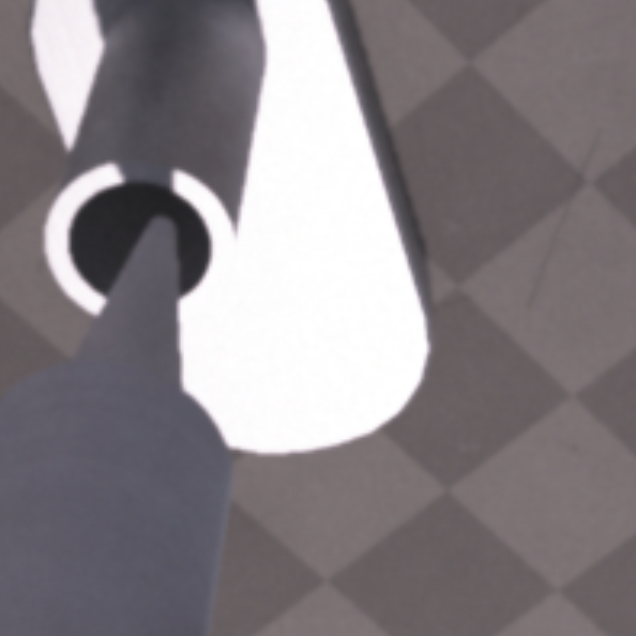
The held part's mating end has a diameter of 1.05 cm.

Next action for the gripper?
Shift the held part 1.3 mm left and 1.9 mm away from the camera. Then push it straight in.
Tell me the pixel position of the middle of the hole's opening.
(140,245)
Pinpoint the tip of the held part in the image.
(161,229)
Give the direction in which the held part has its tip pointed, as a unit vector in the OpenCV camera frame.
[0.00, -0.48, 0.88]
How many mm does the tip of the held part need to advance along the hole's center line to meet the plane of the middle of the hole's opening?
0.2 mm
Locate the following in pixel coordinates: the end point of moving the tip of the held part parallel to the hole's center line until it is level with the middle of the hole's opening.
(162,228)
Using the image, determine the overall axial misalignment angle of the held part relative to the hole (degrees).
0 degrees
